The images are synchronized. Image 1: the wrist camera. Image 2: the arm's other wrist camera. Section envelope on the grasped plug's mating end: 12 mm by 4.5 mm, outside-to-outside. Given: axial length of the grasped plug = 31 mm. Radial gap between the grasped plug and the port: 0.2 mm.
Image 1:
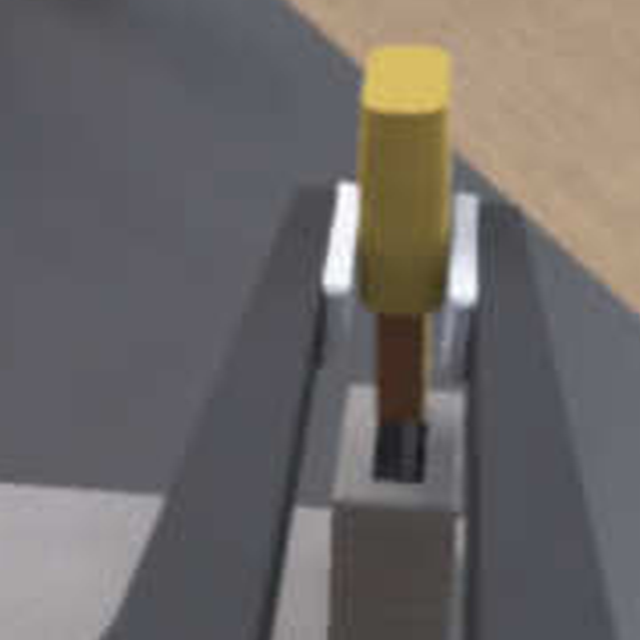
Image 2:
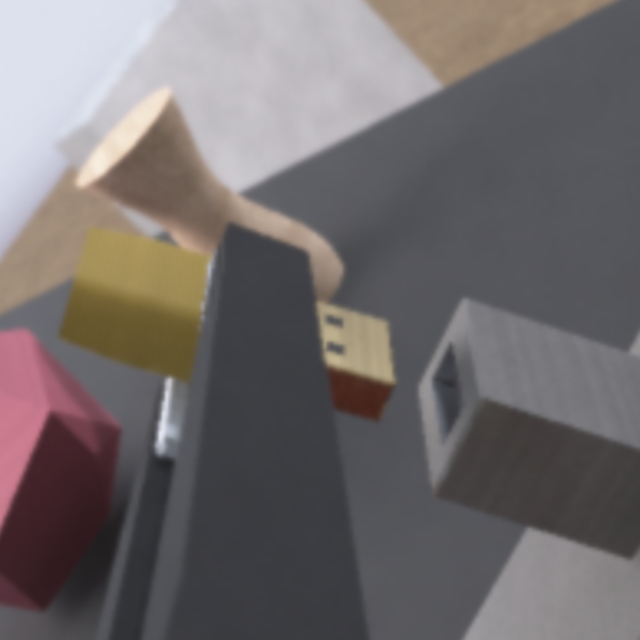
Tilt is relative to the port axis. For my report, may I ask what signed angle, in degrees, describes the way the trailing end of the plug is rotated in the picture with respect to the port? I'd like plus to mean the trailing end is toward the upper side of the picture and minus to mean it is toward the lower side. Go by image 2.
-2°
